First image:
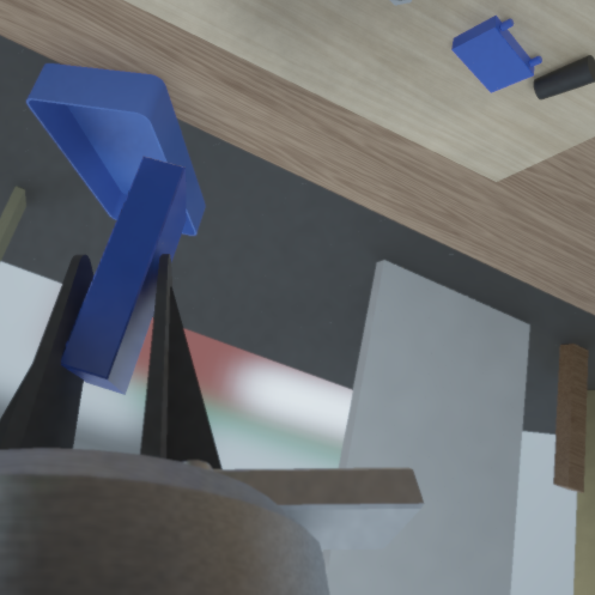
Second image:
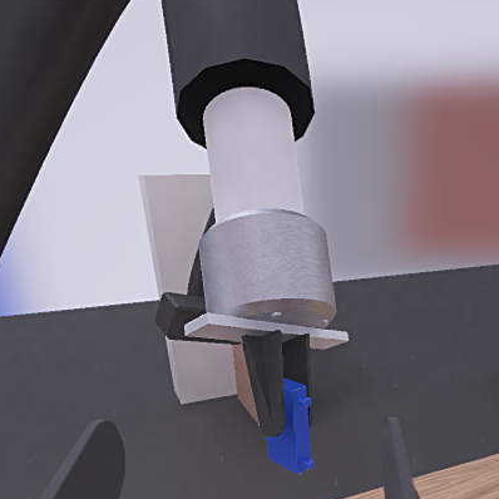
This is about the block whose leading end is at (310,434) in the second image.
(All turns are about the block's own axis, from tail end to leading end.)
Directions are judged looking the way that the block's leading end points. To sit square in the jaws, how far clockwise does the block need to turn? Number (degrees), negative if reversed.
-17
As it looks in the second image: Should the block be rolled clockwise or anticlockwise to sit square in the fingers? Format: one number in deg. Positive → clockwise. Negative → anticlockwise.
17
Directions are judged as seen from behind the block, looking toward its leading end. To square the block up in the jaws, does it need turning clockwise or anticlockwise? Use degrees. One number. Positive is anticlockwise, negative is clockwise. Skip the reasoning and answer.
17
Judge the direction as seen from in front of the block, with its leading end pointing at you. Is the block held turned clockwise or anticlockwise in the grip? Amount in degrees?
Anticlockwise, 17 degrees
